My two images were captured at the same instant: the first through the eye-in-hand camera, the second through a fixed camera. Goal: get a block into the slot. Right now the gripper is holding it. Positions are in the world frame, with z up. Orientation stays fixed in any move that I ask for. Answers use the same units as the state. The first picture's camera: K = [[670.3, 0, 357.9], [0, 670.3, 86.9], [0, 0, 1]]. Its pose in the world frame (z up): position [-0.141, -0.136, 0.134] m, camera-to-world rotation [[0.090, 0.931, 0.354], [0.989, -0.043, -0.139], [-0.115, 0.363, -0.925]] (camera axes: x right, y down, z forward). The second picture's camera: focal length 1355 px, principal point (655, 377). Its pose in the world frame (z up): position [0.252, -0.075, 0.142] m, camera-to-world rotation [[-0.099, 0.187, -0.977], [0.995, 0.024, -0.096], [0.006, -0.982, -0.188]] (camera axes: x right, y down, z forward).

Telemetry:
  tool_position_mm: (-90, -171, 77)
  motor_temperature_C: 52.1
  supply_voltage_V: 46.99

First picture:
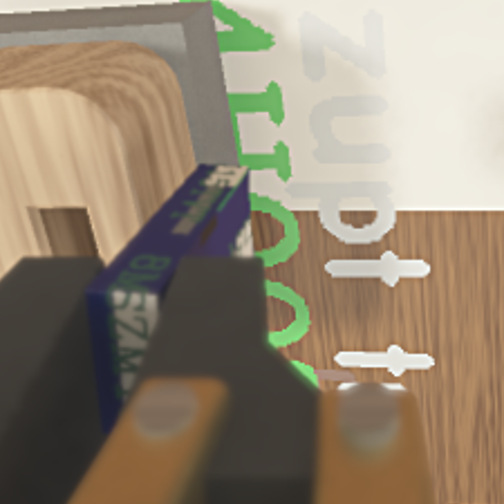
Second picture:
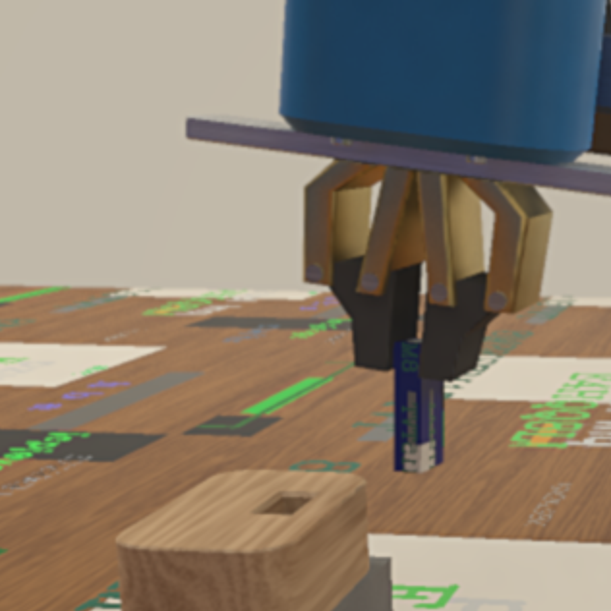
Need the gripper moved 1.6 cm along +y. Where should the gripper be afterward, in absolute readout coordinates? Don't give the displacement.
(-90, -155, 77)
